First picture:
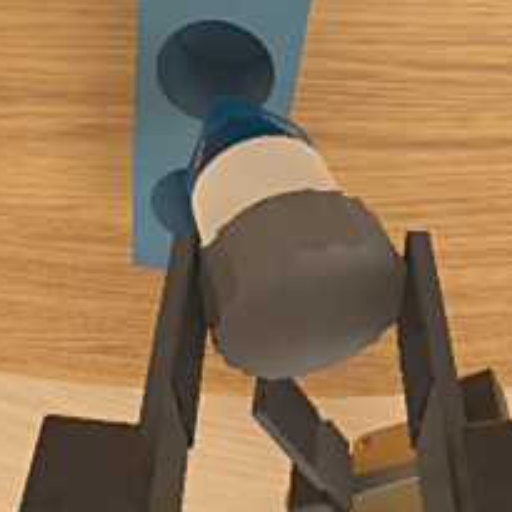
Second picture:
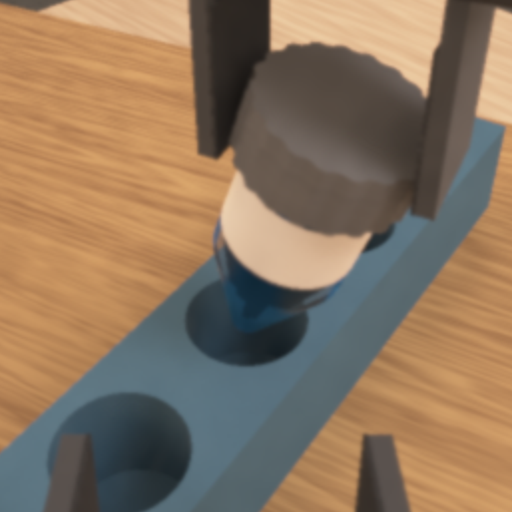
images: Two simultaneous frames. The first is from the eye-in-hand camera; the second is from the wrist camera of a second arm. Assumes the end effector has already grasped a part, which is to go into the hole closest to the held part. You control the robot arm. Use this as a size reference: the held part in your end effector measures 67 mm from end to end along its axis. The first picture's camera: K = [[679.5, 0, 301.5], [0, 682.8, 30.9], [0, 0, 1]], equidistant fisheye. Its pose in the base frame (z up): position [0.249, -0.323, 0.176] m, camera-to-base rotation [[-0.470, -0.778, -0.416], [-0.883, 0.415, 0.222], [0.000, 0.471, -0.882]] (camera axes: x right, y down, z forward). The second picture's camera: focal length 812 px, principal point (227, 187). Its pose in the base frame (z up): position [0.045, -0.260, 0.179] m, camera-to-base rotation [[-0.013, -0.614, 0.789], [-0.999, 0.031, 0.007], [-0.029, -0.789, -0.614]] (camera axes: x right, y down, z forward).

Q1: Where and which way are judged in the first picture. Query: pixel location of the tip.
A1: (224, 105)
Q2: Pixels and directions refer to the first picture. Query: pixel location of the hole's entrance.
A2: (214, 73)
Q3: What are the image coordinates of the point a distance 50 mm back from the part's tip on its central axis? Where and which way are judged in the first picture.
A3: (285, 249)
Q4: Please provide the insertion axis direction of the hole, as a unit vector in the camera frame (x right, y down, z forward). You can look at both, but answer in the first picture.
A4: [0.00, -0.47, 0.88]
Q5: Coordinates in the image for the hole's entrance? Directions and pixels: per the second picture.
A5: (246, 317)
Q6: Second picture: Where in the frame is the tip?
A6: (246, 319)
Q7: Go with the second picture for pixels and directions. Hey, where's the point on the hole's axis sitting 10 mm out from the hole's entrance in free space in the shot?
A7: (245, 288)
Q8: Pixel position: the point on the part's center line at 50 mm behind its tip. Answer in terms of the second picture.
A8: (316, 174)
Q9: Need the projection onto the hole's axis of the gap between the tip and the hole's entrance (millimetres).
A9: 6 mm
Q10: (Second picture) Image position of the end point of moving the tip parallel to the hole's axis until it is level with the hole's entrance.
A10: (246, 336)
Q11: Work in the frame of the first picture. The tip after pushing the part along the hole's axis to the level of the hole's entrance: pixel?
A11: (226, 92)
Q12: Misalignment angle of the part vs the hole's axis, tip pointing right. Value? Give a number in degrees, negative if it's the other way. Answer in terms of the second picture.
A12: -16
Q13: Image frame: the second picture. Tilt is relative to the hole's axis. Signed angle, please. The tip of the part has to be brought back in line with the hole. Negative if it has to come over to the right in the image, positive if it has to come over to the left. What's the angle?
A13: -16°
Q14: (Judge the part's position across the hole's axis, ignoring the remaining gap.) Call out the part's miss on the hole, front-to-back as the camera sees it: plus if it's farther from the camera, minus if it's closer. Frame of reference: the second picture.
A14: -6 mm
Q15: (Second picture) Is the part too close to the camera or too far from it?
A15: Too close
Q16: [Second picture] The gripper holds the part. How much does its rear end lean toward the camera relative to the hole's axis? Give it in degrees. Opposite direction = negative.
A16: 9
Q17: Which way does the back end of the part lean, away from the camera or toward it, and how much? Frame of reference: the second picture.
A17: Toward the camera, 9 degrees.
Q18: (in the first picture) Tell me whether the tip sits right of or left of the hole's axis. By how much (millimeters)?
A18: Right, 4 mm
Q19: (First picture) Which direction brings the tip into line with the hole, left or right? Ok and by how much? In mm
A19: Left, 4 mm
